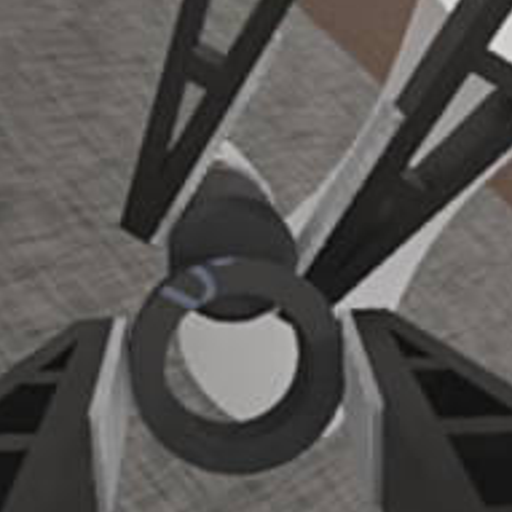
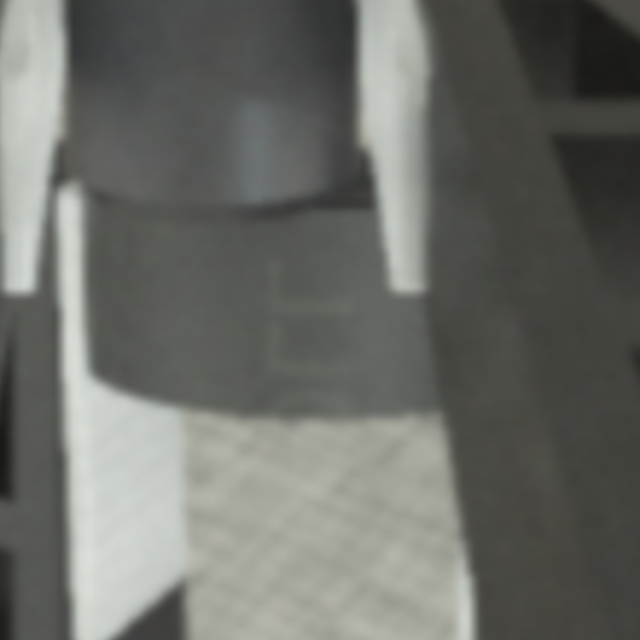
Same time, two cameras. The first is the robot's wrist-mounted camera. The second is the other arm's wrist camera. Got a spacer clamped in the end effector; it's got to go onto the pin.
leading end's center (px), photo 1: (229, 354)
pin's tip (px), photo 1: (233, 261)
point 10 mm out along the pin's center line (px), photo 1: (237, 275)
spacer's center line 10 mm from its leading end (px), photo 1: (237, 364)
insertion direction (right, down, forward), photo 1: [-0.04, -0.19, 0.98]
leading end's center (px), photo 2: (300, 171)
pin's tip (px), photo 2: (212, 190)
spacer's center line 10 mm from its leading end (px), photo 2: (299, 329)
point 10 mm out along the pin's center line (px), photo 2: (213, 354)
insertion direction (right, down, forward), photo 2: [-0.01, -1.00, -0.09]
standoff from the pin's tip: 1.8 mm
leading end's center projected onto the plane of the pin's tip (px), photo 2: (300, 143)
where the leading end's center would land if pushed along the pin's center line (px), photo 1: (228, 351)
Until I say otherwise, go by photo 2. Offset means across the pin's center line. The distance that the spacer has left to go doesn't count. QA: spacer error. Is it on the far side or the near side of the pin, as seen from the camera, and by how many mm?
Far side, 10.8 mm
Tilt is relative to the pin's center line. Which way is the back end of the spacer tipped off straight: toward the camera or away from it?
The back end is tipped toward the camera.
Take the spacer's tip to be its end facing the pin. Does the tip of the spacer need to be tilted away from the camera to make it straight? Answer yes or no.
no
